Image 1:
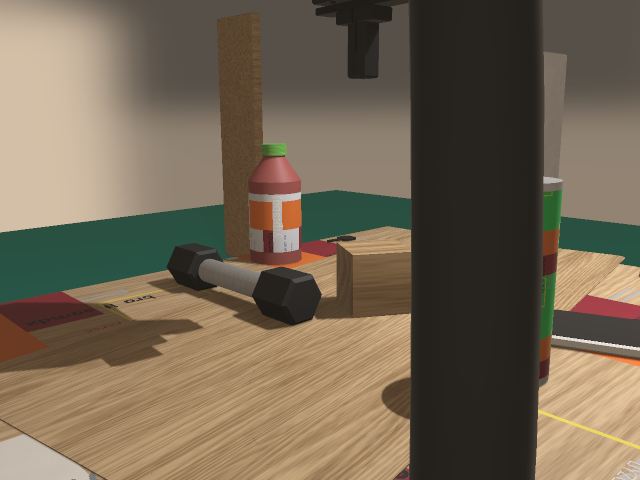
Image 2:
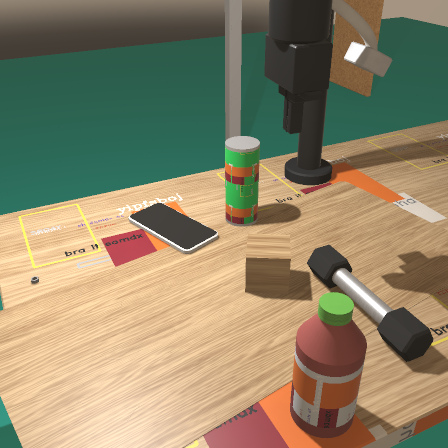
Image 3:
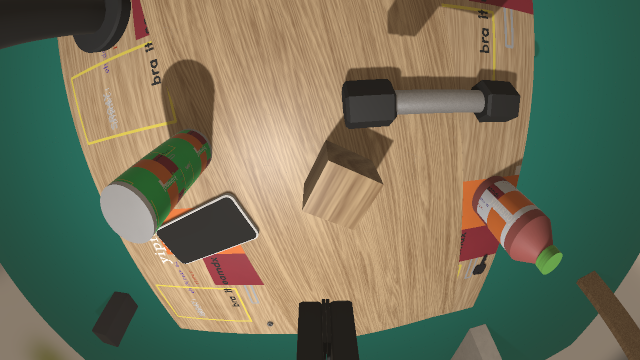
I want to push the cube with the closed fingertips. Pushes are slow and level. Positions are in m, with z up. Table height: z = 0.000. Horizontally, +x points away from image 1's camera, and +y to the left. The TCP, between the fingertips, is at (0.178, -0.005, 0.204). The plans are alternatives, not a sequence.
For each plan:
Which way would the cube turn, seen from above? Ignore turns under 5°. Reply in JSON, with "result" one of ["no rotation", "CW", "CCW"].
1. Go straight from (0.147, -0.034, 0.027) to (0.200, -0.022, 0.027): {"result": "no rotation"}
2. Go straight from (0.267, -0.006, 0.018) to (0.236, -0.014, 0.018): {"result": "no rotation"}
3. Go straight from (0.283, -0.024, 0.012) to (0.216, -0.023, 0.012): {"result": "CW"}
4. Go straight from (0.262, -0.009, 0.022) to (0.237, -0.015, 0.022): {"result": "no rotation"}
